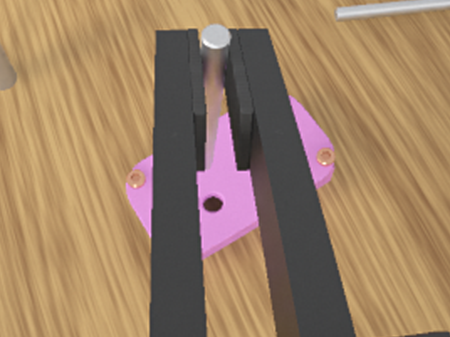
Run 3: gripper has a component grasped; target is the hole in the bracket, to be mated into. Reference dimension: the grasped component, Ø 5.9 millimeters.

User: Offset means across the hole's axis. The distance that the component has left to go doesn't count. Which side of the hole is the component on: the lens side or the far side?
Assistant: the far side
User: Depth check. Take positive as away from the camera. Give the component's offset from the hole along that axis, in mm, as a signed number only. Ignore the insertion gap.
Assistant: +4.4
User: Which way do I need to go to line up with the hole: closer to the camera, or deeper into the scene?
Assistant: Closer to the camera.
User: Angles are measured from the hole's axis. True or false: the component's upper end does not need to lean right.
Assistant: true
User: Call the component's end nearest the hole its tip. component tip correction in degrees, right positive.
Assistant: 5
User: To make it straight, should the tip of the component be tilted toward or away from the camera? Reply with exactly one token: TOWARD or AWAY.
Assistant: TOWARD
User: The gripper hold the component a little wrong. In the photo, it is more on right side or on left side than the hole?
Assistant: Left side
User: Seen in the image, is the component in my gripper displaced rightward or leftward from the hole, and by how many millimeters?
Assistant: Leftward, 1.9 mm
